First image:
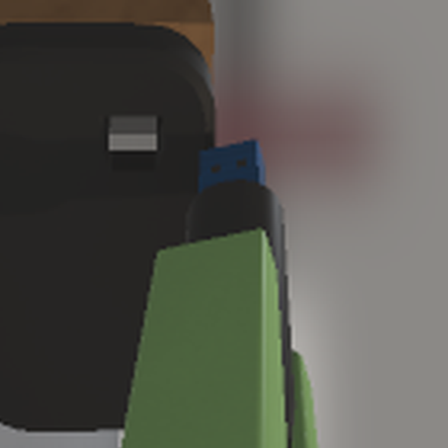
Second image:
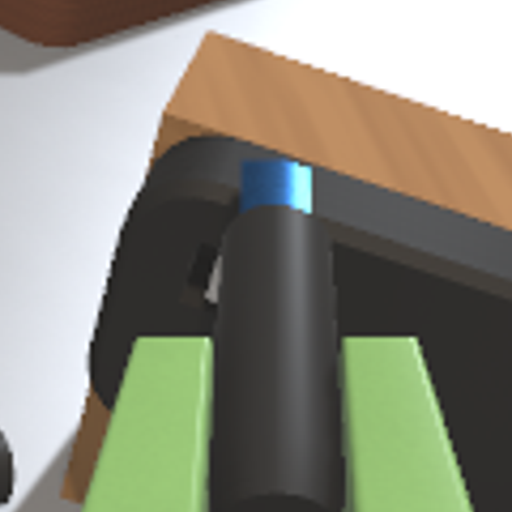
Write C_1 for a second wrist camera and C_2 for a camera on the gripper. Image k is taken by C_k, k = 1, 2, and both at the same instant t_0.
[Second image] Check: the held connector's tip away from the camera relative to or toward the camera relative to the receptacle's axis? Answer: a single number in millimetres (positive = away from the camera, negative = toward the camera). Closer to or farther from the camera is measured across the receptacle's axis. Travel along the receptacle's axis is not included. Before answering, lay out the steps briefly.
The second image: tip at (275, 190), receptacle at (219, 282)
The first image: tip at (235, 166), receptacle at (132, 144)
Let g be the gap along the axis, d the offset away from the second image's camera, and s the offset to the right in the second image
s ≈ 2.7 mm
In the second image it looks -11.6 mm out along the axis: 0.52 g + 0.85 d - 0.01 s = -11.6
In the first image it looks 14.3 mm across the axis (right is positive): -1.0 d + 0.07 s = 14.3
Solving: g = 0.8 mm, d = -14.1 mm
=> -14.1
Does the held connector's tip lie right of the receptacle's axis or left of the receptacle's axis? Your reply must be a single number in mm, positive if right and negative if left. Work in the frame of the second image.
2.7
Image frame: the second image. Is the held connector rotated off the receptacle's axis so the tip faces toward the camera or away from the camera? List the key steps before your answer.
Tip at (275, 190)
30 mm back along its center line: (276, 362)
If it were straight, that would be at (230, 332)
The difference has a component of 16.3 px away from the camera
At about 9.14 px/mm, that's 16.3 / 9.14 = 1.8 mm
Its back end leans asin(1.8 / 30) = 3° that way, so its tip points toward the camera
=> Toward
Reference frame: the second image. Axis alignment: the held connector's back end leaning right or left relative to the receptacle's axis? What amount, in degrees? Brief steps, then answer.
Tip at (275, 190)
30 mm back along its center line: (276, 362)
If it were straight, that would be at (230, 332)
The difference has a component of 53.3 px right
At about 10.96 px/mm, that's 53.3 / 10.96 = 4.9 mm
Its back end leans asin(4.9 / 30) = 9° that way, so its tip points left
=> Right, 9 deg
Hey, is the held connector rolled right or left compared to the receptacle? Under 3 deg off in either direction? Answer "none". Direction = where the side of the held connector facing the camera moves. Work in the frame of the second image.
Left
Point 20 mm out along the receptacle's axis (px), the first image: (129, 205)
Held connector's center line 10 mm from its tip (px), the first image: (235, 206)
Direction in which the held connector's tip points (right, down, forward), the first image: [-0.02, -0.62, 0.79]
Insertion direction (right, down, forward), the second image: [0.12, -0.53, 0.84]
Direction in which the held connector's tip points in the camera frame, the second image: [-0.02, -0.62, 0.79]
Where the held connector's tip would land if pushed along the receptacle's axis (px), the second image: (277, 186)
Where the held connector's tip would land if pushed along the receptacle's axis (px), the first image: (235, 163)
